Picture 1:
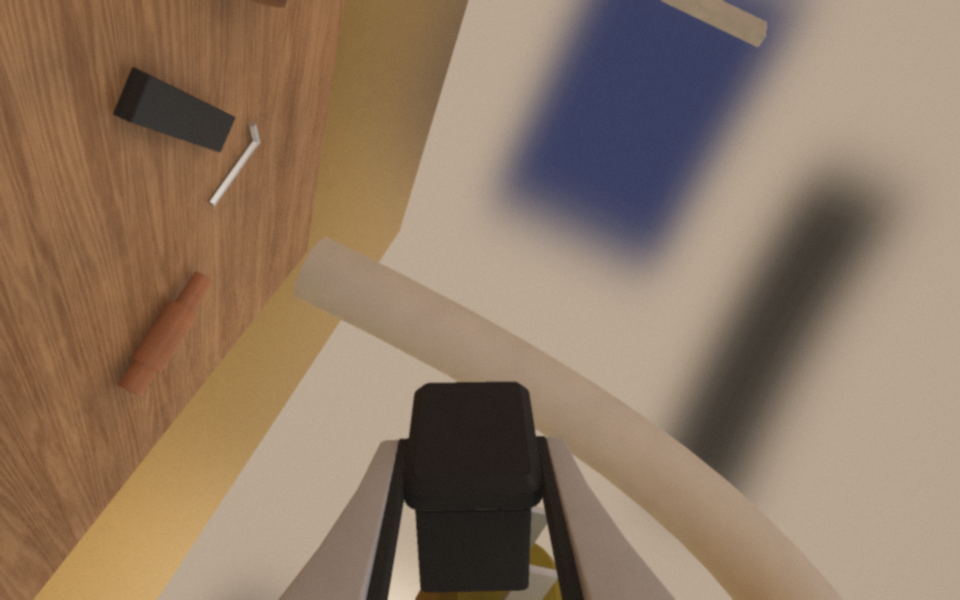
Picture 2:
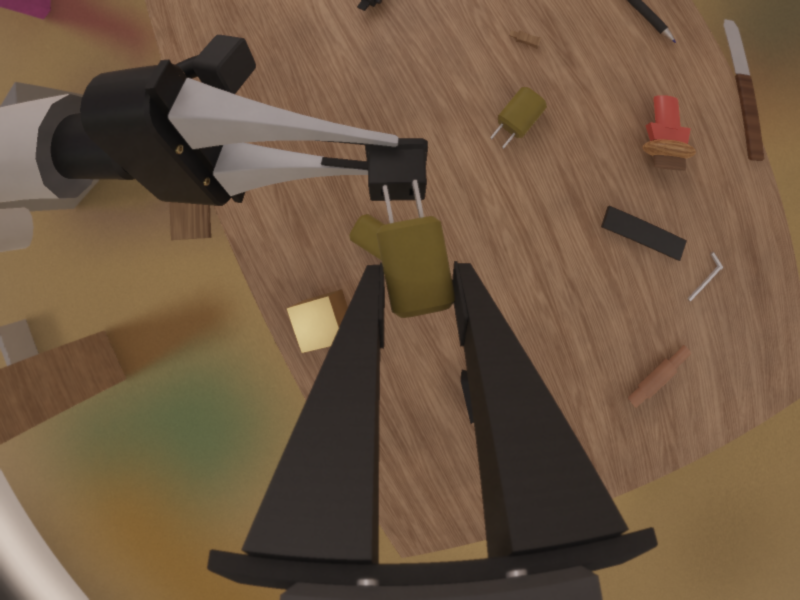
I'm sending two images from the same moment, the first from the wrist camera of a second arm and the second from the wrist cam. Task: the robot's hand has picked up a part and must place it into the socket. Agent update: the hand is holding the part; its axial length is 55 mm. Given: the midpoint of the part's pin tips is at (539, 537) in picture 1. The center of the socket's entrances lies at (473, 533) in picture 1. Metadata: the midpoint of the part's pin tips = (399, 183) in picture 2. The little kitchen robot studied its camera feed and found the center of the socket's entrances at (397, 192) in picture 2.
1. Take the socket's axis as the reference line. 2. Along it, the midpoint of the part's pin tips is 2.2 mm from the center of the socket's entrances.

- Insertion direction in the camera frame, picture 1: [-0.01, -0.90, -0.44]
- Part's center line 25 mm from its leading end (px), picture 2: (410, 241)
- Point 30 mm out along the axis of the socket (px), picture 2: (398, 254)
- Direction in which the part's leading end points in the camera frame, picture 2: [-0.19, -0.97, -0.12]
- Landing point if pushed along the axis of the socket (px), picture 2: (399, 179)
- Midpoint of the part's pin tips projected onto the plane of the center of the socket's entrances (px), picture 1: (540, 528)
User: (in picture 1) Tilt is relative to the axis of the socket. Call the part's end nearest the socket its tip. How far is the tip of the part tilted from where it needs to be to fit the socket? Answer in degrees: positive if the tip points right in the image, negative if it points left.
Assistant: +20.1°
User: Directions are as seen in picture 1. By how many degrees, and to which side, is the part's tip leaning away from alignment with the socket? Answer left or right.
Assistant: 20.1 degrees, right
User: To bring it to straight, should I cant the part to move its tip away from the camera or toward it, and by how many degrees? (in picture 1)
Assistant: Tip away from the camera, 9.0°
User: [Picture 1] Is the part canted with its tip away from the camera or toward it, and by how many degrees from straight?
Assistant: Tip toward the camera, 9.0°
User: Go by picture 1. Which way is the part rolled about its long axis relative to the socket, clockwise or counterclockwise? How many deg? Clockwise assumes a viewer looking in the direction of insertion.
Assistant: 0.0 degrees
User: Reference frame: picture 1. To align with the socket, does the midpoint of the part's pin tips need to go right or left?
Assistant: Left
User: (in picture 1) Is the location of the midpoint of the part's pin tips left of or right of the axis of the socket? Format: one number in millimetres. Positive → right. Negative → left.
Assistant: 11.9
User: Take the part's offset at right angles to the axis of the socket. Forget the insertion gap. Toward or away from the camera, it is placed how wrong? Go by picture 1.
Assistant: Too far away from the camera
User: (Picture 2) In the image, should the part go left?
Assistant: Yes
